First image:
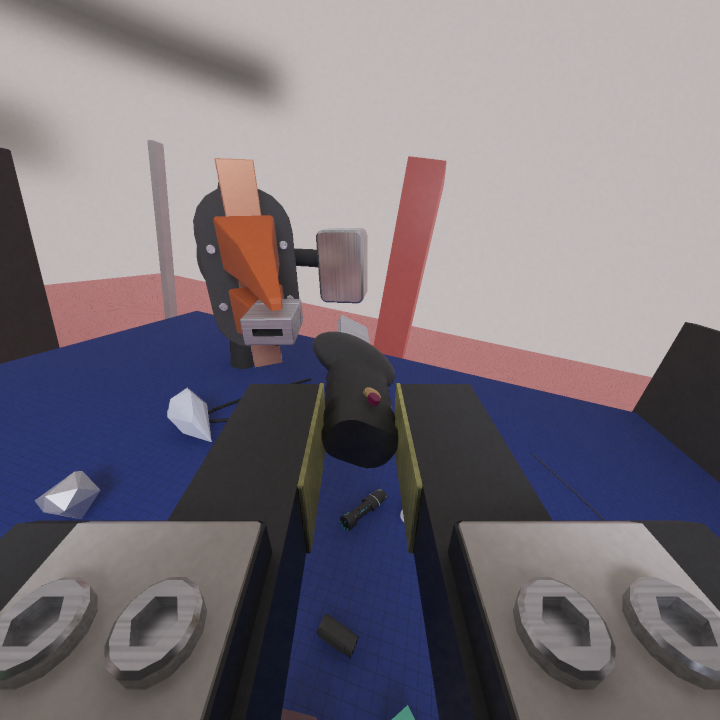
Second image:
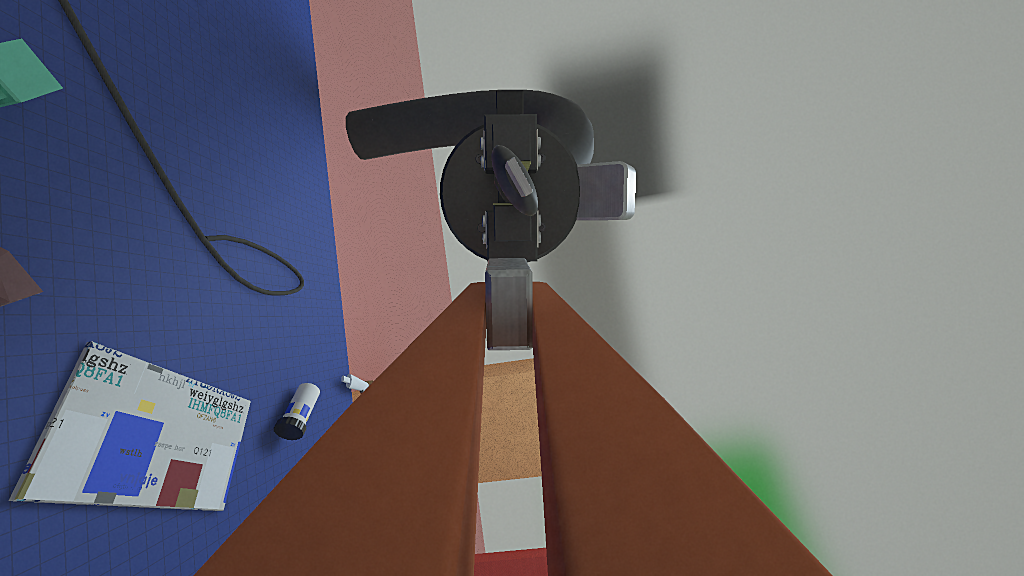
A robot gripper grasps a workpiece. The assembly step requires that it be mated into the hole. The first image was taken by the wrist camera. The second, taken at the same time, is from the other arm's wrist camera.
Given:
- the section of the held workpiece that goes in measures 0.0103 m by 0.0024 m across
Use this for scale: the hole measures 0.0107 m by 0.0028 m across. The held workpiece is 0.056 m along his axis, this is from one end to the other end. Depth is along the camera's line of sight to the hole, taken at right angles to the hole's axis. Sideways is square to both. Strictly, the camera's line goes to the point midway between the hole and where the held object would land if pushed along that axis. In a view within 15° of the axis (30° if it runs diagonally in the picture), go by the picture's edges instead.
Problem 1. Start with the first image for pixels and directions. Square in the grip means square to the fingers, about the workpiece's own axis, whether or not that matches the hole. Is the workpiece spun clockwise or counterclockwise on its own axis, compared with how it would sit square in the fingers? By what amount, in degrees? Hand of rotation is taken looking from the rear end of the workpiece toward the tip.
clockwise, 29°

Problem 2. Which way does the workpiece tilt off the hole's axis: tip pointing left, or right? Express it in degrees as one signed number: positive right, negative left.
-2

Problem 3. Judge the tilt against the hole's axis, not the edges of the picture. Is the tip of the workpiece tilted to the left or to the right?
The tip is tilted to the left.

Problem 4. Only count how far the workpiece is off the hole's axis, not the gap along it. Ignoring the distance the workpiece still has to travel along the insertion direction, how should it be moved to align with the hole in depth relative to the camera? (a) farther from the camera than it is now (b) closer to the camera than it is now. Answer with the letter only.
a

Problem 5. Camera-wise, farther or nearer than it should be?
Nearer

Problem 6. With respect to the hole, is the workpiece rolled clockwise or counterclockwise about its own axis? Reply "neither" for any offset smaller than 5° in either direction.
clockwise
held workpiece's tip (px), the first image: (352, 323)
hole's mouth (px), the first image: (267, 332)
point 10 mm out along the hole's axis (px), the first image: (259, 345)
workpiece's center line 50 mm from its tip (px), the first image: (359, 421)
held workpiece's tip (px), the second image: (520, 176)
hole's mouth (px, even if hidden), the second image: (507, 290)
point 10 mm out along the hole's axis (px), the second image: (506, 284)
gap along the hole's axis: 1.8 mm
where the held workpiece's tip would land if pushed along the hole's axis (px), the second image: (520, 176)
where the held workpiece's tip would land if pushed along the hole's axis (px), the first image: (352, 321)

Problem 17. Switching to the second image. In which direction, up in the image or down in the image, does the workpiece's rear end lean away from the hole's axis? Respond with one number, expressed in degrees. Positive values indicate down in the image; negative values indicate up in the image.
-1
